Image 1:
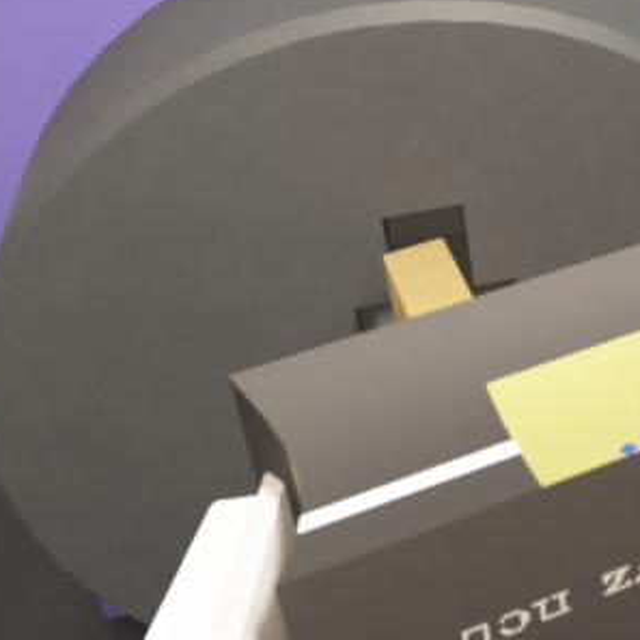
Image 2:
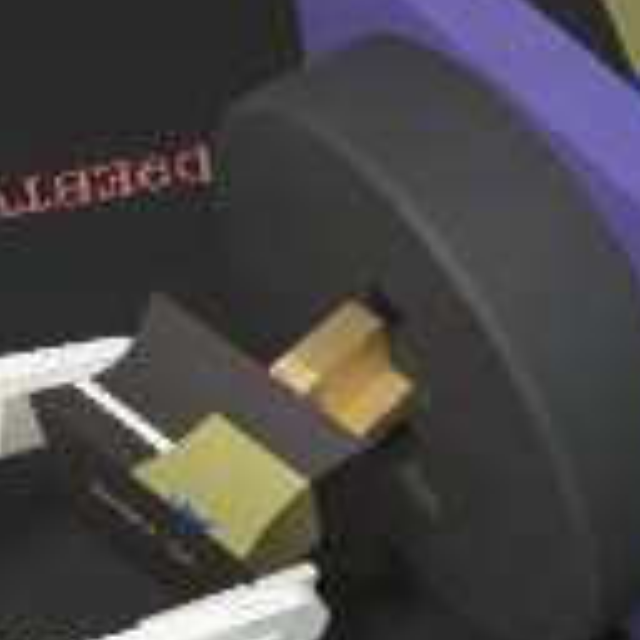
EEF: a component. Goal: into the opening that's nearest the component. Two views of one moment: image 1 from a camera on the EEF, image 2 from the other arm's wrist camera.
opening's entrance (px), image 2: [391, 339]
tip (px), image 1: [421, 301]
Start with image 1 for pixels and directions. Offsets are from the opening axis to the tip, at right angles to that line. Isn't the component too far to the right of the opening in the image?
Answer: No
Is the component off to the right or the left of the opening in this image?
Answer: The left
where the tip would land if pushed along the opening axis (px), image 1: [419, 288]
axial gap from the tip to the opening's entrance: 2.4 mm
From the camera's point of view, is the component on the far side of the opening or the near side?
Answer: The far side
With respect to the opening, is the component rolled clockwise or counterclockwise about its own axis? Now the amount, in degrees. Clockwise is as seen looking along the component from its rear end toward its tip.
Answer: 0.0°
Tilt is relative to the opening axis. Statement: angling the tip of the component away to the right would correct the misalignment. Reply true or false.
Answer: true
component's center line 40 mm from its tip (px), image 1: [535, 557]
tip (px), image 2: [372, 345]
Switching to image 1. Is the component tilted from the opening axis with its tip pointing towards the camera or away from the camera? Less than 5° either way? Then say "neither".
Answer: neither
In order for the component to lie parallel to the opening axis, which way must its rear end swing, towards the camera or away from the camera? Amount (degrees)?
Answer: towards, 0.9°
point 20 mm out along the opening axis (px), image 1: [449, 392]
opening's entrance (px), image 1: [433, 277]
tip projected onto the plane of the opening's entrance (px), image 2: [384, 337]
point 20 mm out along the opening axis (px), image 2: [287, 402]
